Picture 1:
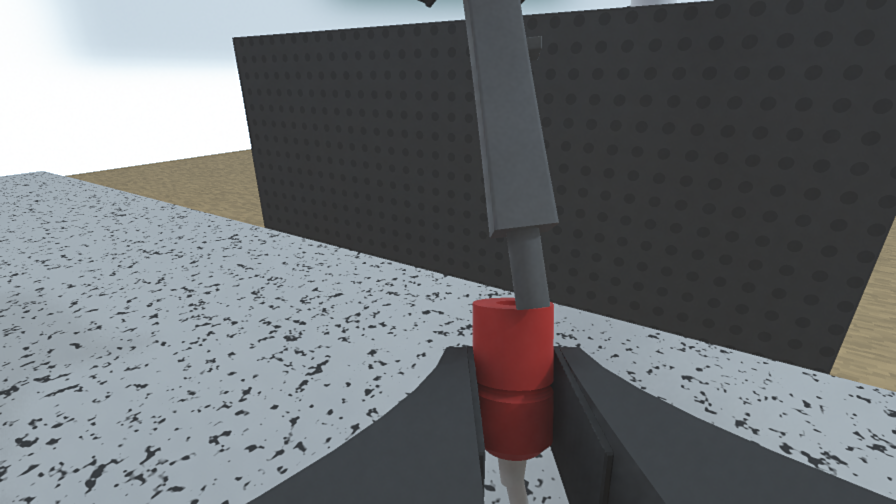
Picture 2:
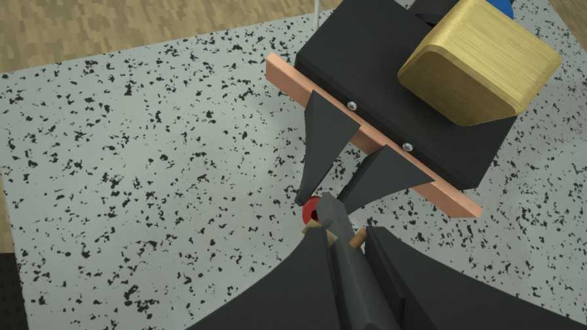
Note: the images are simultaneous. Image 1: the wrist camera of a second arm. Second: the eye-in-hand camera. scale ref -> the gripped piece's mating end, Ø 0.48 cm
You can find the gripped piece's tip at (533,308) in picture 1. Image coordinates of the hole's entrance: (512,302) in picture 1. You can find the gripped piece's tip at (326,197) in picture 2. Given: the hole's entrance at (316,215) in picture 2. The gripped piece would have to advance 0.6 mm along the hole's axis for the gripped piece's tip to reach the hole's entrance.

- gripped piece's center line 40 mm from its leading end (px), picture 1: (497,49)
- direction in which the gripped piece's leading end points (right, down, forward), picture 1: [0.12, 0.99, -0.12]
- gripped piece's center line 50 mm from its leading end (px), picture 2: (343,251)
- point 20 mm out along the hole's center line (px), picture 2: (319,224)
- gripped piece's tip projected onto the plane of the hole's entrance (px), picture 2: (326,196)
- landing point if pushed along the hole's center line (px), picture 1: (533,312)

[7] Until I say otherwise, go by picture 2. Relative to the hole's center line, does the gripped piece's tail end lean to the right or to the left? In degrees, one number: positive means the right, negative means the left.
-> 0

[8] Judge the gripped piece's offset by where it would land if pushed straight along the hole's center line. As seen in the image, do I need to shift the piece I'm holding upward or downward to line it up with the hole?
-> downward

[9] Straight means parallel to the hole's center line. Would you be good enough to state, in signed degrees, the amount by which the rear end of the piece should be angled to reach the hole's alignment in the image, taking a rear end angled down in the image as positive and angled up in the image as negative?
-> -11°
